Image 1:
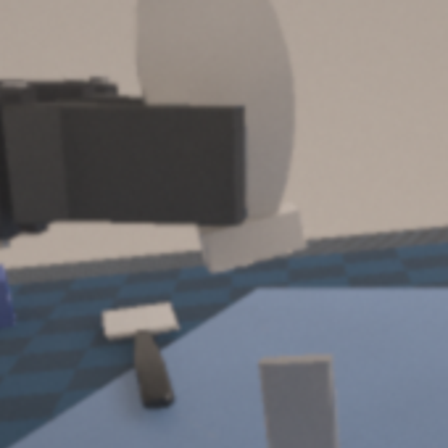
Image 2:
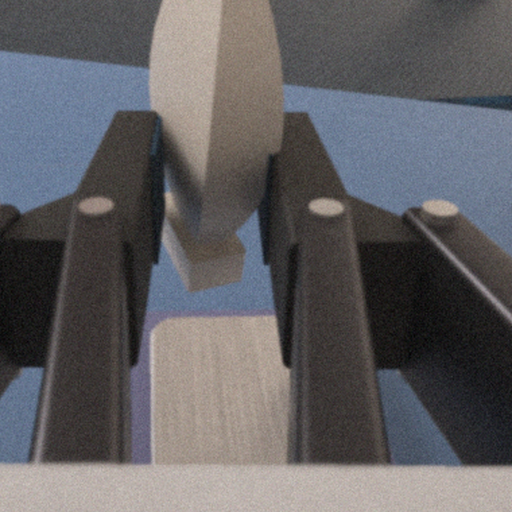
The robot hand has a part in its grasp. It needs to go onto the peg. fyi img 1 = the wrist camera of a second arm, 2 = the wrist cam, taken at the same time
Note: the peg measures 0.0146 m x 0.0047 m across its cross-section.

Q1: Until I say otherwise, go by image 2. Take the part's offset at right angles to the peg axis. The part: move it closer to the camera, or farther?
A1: Farther
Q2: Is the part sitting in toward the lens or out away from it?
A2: in
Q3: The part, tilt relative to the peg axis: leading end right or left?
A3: Left
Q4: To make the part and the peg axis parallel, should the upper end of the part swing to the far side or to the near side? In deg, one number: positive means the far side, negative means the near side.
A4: 6.6
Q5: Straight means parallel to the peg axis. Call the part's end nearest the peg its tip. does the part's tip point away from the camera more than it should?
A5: yes
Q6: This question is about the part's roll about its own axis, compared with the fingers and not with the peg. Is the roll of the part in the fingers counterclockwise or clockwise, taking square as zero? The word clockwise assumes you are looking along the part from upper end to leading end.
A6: Counterclockwise
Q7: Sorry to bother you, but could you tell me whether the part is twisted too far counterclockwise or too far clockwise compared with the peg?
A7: Counterclockwise
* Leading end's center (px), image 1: (255, 256)
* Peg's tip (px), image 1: (295, 359)
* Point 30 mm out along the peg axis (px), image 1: (280, 199)
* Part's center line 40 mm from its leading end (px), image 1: (209, 55)
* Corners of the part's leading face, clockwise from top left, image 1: (205, 264), (297, 239), (308, 248), (211, 274)
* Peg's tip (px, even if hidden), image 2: (326, 267)
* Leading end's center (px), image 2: (196, 251)
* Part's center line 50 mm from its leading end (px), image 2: (218, 32)
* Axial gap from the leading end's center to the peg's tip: 1.36 cm
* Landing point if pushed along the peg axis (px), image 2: (194, 302)
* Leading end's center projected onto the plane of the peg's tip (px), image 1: (262, 318)
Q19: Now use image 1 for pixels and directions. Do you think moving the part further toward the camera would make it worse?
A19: No
